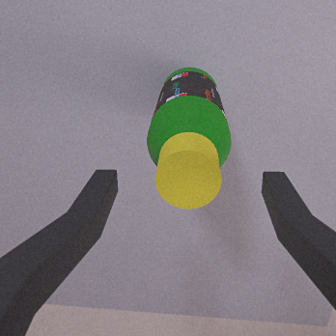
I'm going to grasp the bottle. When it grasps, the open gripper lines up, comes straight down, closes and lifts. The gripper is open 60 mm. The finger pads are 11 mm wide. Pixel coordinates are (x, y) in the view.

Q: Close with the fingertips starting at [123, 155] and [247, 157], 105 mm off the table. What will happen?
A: It's held firmly, and lifts cleanly.
